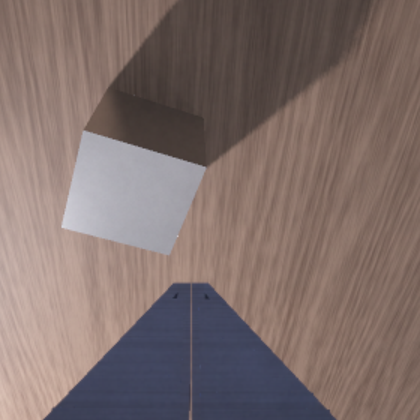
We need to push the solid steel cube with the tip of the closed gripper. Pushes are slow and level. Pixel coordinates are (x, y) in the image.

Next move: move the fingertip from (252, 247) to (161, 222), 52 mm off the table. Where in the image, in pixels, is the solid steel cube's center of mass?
(137, 168)

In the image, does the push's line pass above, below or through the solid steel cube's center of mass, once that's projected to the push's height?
Below it

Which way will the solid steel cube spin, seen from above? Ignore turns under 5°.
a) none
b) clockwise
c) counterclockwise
b
